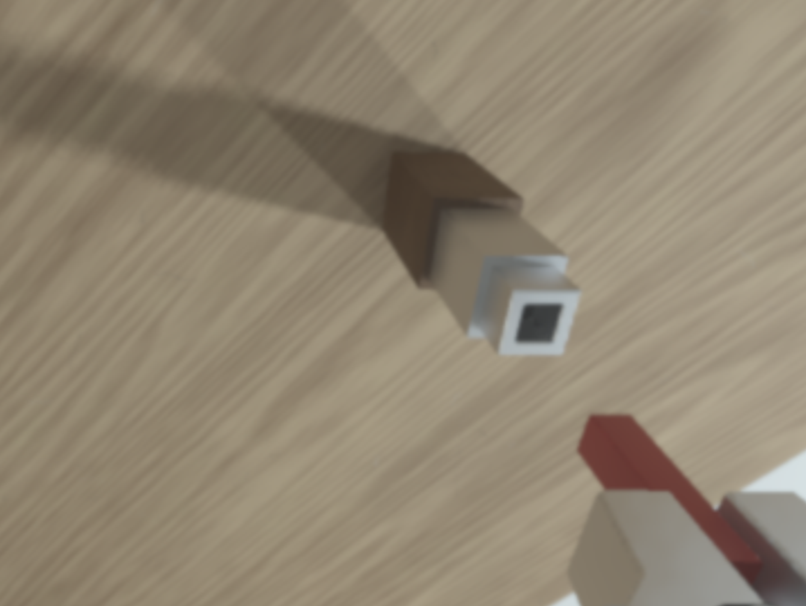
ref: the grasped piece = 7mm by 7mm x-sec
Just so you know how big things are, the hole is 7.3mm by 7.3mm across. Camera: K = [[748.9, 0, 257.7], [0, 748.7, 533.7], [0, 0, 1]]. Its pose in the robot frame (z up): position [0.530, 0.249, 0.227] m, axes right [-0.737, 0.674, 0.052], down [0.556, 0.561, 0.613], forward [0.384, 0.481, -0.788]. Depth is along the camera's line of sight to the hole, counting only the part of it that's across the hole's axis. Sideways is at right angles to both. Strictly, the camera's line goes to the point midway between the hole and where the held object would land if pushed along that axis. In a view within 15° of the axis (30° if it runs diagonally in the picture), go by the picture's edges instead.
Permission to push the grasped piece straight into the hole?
Not yet. Move the grasped piece 3.4 mm to the right and 4.5 mm nearer to the camera. Then slide it straight in.
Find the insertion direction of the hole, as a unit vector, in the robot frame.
[0.00, 0.00, -1.00]
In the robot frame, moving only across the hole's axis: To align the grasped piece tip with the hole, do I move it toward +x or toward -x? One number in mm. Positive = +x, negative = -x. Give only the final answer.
-3.1
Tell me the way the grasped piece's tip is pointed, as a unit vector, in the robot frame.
[-0.01, 0.01, -1.00]
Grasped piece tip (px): (603, 433)
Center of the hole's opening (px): (539, 324)
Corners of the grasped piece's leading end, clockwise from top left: (589, 413), (633, 414), (617, 453), (575, 452)
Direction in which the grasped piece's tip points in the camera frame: [-0.04, -0.61, 0.79]
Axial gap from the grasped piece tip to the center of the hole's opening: 30.7 mm
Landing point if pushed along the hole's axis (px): (536, 351)
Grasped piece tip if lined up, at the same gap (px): (608, 402)
